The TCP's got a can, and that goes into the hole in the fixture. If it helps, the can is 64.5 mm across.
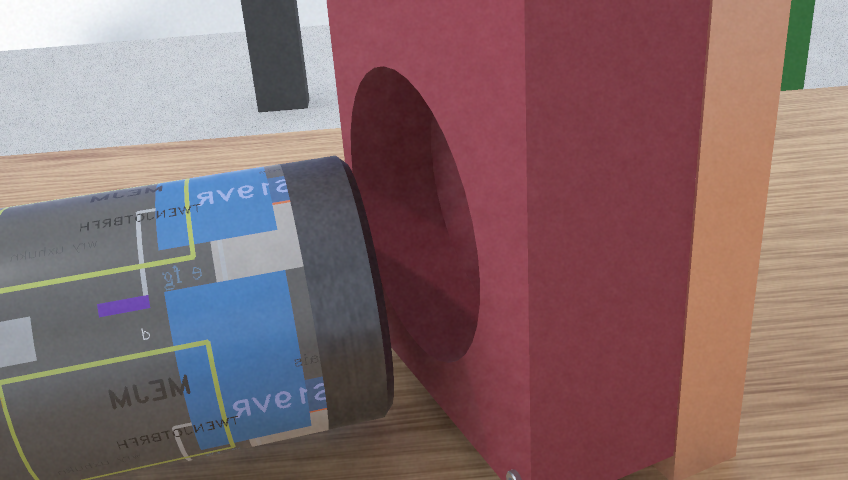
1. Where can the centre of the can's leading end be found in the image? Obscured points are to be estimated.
(365, 284)

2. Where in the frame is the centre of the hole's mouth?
(406, 217)

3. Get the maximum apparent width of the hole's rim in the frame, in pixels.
304 px

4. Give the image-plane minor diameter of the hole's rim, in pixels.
107 px

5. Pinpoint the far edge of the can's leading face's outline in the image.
(353, 286)

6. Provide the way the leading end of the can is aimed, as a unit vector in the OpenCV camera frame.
[0.97, -0.17, 0.19]

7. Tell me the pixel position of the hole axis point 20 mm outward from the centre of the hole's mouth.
(329, 237)

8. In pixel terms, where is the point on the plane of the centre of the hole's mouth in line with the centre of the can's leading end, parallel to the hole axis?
(410, 271)

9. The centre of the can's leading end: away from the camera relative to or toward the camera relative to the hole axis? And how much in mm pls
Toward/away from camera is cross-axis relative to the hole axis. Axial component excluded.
away, 8 mm

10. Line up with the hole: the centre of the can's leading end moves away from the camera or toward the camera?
toward

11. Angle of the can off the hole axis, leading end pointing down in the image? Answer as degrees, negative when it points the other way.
+5

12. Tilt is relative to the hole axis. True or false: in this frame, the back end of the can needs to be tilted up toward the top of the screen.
False

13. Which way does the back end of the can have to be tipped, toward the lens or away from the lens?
Toward the lens

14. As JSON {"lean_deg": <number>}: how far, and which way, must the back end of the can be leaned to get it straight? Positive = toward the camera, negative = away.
{"lean_deg": 10}

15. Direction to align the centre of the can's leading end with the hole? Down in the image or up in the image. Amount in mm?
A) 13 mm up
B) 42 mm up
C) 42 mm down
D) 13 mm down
A

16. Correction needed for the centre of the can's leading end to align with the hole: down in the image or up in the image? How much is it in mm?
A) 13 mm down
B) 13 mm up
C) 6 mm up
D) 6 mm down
B

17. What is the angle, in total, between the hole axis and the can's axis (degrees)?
11°
